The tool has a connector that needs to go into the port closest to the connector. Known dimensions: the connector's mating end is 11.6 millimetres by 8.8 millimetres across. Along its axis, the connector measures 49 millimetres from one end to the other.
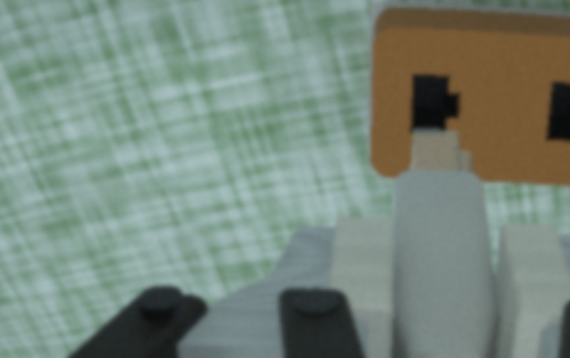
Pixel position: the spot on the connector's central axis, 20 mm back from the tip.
(437, 237)

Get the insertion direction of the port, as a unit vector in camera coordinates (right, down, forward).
[0.03, -0.58, 0.81]

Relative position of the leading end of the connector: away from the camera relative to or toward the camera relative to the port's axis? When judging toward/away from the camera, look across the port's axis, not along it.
toward

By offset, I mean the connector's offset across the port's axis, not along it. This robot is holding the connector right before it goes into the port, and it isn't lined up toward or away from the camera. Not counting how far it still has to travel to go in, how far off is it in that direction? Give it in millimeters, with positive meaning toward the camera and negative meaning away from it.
+1.1 mm

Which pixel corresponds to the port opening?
(429, 104)

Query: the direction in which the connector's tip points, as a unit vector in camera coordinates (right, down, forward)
[0.03, -0.70, 0.72]

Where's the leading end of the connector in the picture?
(433, 161)

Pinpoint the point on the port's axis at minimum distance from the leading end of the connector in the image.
(436, 168)

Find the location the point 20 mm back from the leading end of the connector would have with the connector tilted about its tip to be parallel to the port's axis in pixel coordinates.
(438, 219)

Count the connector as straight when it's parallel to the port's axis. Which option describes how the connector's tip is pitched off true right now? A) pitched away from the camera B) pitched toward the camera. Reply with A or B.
B

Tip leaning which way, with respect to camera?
Toward the camera.

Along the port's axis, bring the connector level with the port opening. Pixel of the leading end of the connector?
(427, 99)

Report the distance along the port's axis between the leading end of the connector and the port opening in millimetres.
30.0 mm

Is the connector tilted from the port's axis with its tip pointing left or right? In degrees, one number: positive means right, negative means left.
1

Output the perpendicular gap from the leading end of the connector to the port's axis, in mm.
1.2
